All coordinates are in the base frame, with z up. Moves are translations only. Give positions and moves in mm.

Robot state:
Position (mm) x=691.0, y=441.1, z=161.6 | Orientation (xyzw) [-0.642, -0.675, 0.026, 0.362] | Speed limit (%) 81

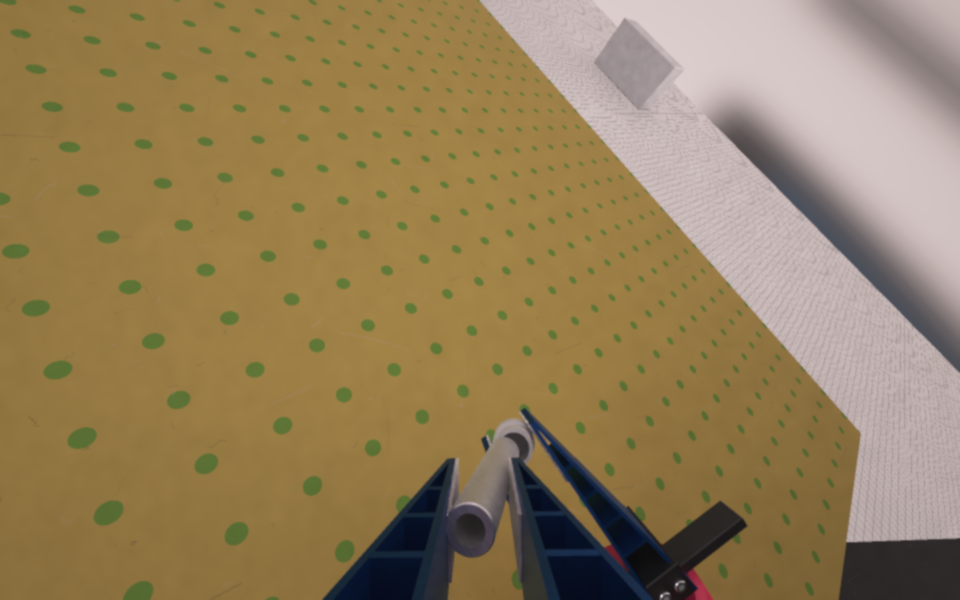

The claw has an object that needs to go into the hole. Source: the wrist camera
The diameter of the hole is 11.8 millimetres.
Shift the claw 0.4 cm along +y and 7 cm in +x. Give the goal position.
x=761.0, y=445.1, z=161.6
